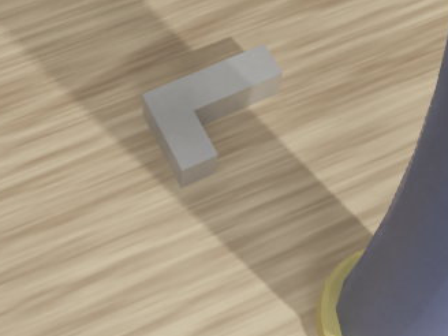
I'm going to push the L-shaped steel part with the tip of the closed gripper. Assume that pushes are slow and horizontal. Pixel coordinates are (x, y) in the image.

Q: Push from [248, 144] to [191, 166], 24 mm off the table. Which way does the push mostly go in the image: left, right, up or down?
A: left

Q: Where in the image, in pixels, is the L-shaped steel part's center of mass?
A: [204, 109]

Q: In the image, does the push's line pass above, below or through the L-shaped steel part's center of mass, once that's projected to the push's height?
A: Below it

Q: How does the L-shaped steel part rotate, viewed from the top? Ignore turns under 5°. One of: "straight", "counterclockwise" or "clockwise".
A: clockwise
